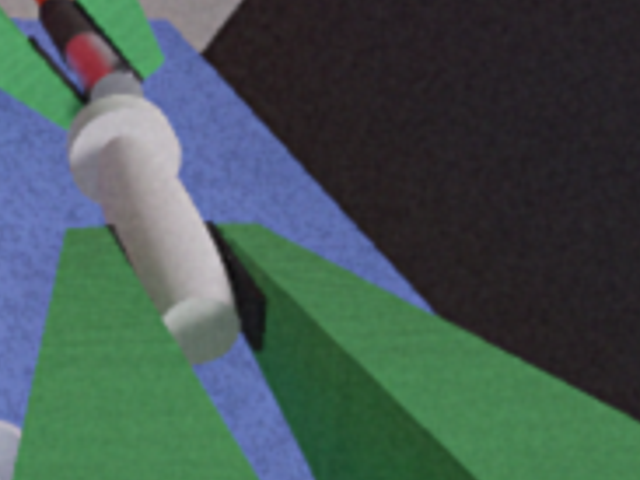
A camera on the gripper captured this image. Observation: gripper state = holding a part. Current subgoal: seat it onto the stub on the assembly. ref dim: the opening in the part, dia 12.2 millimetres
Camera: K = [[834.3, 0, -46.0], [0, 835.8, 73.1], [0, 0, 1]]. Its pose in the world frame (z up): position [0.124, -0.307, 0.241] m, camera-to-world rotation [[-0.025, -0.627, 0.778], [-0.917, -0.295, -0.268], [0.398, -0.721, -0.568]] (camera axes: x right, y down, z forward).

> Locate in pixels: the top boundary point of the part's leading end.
[121, 94]
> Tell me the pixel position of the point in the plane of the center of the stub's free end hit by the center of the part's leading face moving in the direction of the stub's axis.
[101, 116]
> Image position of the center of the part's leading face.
[117, 143]
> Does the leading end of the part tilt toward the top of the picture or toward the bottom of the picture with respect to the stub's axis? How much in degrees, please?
5° up
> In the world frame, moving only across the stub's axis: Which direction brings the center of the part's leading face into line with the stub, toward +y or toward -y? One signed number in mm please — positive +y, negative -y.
-1
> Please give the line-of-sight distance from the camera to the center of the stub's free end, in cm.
19.0 cm
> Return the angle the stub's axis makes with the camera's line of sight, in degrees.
20
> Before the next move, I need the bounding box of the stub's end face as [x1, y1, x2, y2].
[91, 72, 143, 122]
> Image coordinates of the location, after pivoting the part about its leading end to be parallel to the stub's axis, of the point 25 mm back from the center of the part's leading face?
[146, 191]
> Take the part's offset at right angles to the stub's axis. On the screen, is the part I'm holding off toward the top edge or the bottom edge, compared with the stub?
bottom
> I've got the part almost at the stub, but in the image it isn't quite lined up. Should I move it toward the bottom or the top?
top
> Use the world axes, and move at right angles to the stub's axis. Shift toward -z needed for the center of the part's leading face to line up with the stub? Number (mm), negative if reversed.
-5
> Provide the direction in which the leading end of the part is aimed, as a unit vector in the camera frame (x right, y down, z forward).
[0.01, -0.33, 0.94]
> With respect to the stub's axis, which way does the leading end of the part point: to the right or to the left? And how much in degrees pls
1° right
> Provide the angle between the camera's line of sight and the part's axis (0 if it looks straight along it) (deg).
26
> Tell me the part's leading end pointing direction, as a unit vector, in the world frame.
[0.94, -0.16, -0.29]
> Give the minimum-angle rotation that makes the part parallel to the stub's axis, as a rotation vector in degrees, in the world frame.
[0, 5, -1]
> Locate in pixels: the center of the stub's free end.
[117, 97]
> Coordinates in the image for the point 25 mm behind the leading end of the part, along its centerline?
[143, 201]
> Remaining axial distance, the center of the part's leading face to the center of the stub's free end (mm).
18 mm
